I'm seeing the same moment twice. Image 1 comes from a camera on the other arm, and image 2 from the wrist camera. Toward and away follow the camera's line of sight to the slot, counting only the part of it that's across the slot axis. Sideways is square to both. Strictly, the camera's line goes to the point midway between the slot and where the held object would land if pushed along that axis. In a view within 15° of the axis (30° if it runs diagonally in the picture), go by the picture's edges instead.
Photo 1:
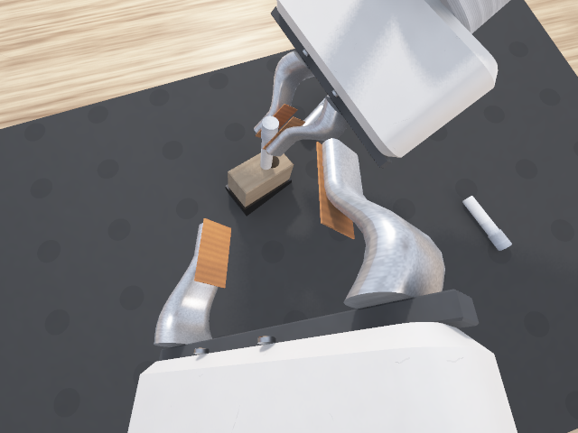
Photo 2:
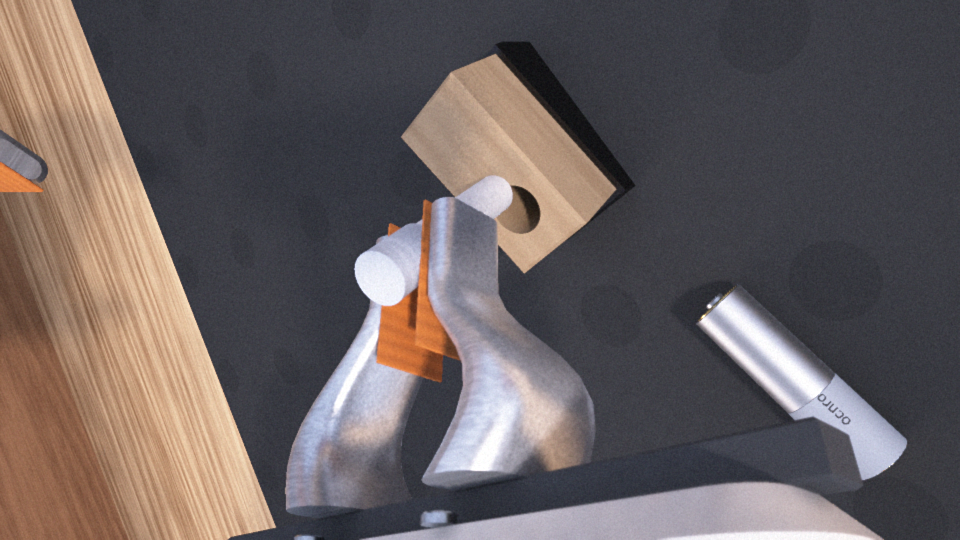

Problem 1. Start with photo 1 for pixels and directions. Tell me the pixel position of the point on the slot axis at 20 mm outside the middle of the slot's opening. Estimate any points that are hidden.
(274, 146)
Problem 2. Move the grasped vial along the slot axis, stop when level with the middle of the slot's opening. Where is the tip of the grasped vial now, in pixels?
(265, 165)
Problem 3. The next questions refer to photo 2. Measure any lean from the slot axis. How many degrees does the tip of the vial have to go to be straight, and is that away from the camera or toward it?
2°, toward the camera
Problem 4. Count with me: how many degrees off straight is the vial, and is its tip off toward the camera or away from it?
2 degrees, away from the camera.
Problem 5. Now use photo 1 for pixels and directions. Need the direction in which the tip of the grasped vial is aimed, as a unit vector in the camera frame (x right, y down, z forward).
[-0.13, 0.41, 0.90]
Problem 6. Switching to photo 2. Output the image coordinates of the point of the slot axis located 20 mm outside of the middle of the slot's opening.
(478, 243)
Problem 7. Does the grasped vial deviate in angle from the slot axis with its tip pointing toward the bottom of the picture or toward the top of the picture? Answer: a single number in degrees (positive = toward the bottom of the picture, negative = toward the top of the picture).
+1
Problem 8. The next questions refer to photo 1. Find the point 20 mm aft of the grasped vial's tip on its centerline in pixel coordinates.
(267, 150)
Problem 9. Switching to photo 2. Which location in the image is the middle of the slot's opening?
(516, 210)
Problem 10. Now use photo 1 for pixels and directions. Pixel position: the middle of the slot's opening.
(271, 161)
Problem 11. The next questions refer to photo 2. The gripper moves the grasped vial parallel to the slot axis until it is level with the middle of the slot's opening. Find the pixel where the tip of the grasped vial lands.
(497, 191)
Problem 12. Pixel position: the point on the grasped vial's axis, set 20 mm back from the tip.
(457, 221)
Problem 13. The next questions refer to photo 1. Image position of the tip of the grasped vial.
(265, 165)
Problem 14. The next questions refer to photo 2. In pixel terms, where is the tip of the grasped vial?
(497, 192)
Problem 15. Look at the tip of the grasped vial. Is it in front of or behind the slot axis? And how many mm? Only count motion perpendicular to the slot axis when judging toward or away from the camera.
0.9 mm behind
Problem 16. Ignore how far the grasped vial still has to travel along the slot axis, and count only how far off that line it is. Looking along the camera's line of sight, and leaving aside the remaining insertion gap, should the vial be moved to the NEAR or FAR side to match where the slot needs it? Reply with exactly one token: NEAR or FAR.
NEAR
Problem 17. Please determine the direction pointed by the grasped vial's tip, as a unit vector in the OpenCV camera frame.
[0.45, -0.42, 0.78]
